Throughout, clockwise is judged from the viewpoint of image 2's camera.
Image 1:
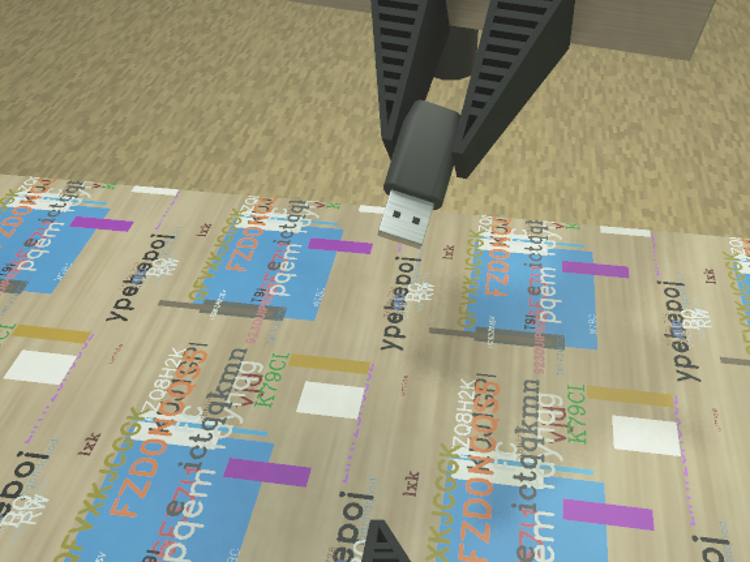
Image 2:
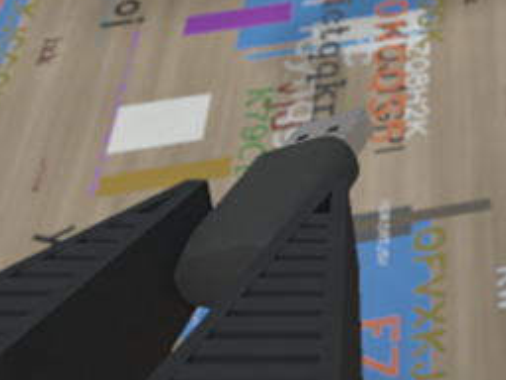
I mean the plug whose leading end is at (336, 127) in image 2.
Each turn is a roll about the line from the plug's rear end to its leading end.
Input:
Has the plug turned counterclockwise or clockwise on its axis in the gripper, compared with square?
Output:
counterclockwise

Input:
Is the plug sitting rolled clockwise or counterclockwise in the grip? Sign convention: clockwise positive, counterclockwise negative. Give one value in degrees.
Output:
-17
